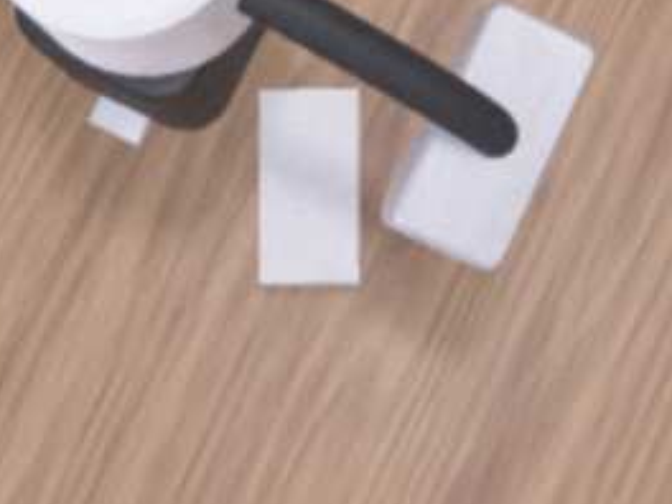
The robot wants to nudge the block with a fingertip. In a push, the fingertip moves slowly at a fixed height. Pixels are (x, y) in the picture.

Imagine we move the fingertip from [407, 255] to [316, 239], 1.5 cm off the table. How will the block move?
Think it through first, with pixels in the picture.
In the picture, it goes mostly left.
The center of mass is at [310, 188].
The push's line passes below the center of mass.
Pushing left, below the center of mass, turns it clockwise.
Answer: It slides, and turns clockwise by about 20° (seen from above).
